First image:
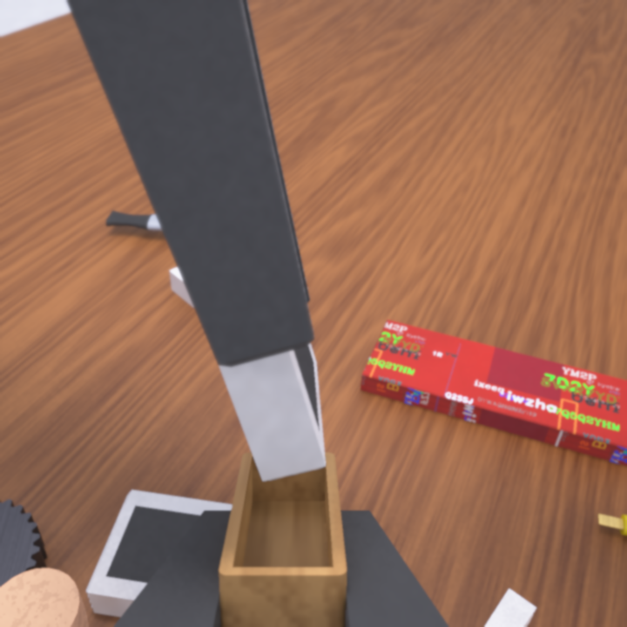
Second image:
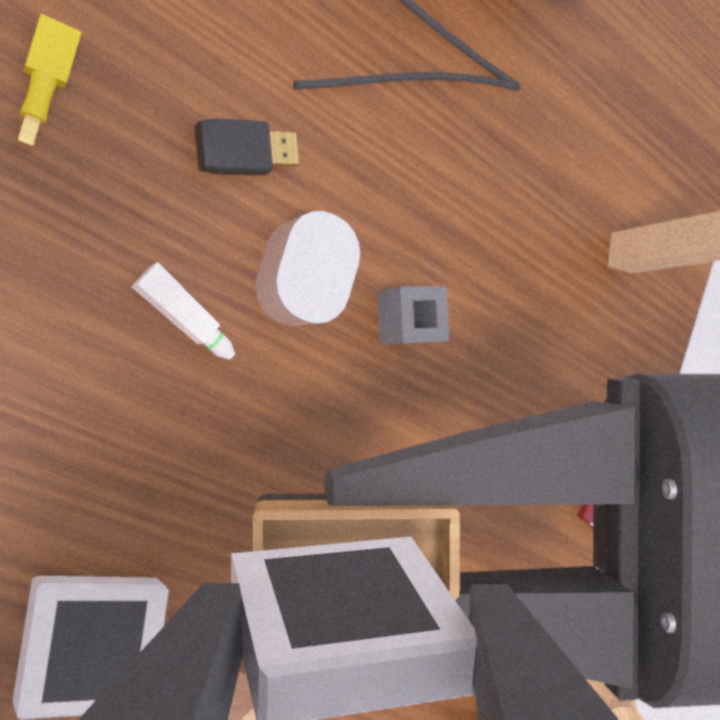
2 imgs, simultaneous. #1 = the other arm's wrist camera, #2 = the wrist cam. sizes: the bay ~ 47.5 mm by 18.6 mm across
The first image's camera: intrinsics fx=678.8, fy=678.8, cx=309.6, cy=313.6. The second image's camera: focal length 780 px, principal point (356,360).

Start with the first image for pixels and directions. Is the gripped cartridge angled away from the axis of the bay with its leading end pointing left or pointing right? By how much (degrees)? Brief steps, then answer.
Leading end at (294,419)
10 mm back along its center line: (282,382)
If it were straight, that would be at (294,377)
The difference has a component of 12.2 px left
At about 4.51 px/mm, that's 12.2 / 4.51 = 2.7 mm
Its rear end leans asin(2.7 / 10) = 16° that way, so its leading end points right
Answer: right, 16°
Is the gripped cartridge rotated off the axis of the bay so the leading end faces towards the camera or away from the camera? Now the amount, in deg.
away, 12°
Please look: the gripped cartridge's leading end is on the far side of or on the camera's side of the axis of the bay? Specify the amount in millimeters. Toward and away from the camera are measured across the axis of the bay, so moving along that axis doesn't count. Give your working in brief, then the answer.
The first image: leading end at (294,419), bay at (286,503)
The second image: leading end at (321,567), bay at (357,555)
Let g be the gap along the axis, d the offset away from the first image's camera, and s the offset to the right in the first image
s ≈ 1.8 mm
In the first image it looks 18.3 mm out along the axis: 0.88 g + 0.48 d = 18.3
In the second image it looks -8.5 mm across the axis (right is positive): -0.97 d + 0.23 s = -8.5
Solving: g = 15.8 mm, d = 9.2 mm
Answer: far side, 9.2 mm
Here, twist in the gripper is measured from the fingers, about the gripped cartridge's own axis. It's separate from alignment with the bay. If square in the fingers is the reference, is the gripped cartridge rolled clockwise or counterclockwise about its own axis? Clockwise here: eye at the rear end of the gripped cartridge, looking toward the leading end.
clockwise
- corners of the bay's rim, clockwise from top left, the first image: (251,456), (325,456), (333,567), (232,567)
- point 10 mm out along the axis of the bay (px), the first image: (286,460)
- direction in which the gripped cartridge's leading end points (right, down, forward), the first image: [0.26, 0.87, 0.42]
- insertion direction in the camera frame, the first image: [0.00, 0.97, 0.22]
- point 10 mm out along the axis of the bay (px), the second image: (359,566)
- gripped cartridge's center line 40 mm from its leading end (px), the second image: (371,680)
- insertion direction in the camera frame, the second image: [-0.06, -0.01, 1.00]
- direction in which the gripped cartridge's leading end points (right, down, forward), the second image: [-0.27, -0.28, 0.92]
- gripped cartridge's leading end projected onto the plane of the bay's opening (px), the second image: (320,549)
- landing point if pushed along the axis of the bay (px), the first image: (294,483)
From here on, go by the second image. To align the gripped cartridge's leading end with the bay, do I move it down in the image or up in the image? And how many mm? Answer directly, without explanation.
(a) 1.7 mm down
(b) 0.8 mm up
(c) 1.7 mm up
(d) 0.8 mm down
a
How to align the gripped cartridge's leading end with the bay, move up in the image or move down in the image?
down
